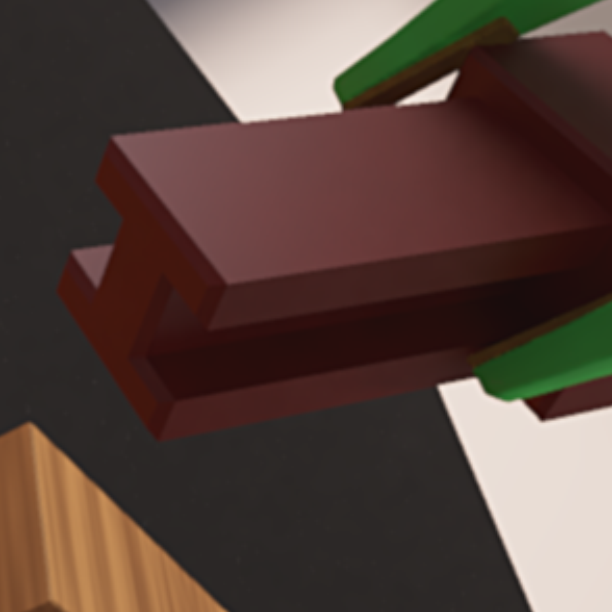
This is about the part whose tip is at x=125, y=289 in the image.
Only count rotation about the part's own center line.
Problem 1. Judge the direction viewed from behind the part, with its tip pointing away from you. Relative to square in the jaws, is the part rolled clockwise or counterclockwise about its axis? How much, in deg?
17.5° clockwise

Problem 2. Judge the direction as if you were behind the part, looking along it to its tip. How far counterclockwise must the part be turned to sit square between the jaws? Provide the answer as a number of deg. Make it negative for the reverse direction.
17.5
